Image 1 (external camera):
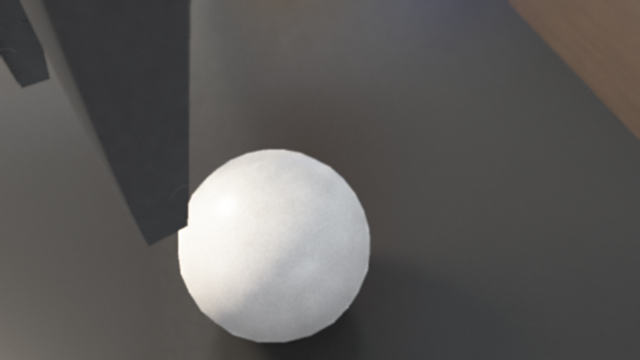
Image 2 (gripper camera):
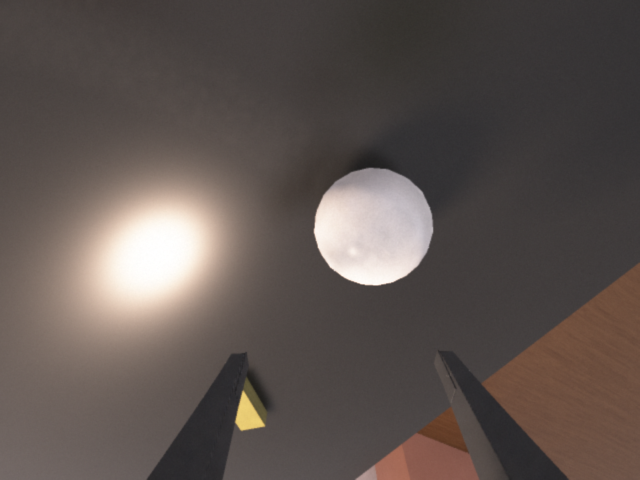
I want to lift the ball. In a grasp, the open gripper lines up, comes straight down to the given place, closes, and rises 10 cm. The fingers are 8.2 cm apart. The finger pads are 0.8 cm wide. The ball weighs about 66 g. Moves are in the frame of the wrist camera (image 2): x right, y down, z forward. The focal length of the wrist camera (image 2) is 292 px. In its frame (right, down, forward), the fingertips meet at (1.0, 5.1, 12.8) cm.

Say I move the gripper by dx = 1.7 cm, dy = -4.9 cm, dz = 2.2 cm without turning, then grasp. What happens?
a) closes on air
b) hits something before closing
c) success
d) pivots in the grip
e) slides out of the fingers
c

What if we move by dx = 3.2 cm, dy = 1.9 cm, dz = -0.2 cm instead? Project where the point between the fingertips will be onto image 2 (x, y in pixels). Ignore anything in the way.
(416, 404)

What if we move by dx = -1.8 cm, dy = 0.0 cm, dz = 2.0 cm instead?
(302, 341)

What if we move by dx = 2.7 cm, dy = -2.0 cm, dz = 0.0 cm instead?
(403, 312)

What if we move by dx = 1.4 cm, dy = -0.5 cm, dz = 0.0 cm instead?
(374, 346)
